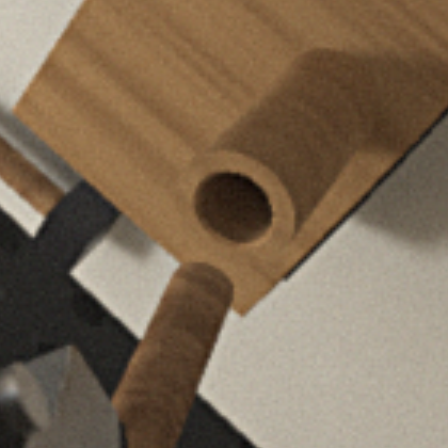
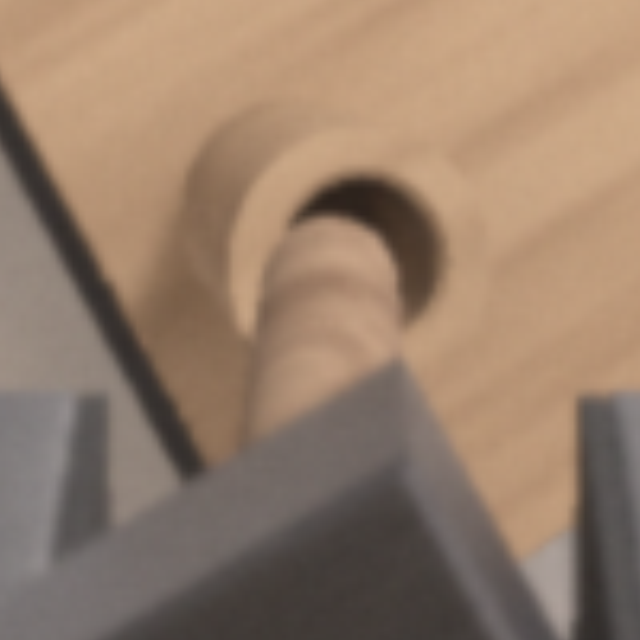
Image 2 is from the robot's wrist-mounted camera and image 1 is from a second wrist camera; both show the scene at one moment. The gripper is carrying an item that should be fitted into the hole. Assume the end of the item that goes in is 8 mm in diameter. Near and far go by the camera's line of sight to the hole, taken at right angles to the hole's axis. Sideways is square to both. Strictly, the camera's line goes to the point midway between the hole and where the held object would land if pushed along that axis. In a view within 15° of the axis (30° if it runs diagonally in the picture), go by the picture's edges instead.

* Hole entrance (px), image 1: (233, 210)
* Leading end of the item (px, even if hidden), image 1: (203, 286)
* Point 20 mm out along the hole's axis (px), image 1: (164, 288)
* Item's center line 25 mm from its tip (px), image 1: (141, 427)
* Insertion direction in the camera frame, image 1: [0.49, -0.31, 0.82]
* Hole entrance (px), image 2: (360, 263)
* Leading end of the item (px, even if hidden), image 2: (328, 287)
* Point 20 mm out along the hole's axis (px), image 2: (416, 303)
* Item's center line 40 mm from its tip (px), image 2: (323, 529)
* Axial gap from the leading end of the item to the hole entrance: 12.8 mm
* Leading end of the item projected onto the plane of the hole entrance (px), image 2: (300, 263)
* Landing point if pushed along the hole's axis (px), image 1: (244, 236)
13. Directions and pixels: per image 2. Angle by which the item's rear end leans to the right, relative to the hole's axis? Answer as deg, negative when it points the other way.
-8
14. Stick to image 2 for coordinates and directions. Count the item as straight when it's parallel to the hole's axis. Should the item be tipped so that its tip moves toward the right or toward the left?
Its tip should move toward the left.
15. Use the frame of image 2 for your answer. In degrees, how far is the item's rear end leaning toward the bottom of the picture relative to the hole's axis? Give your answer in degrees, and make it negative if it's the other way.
7
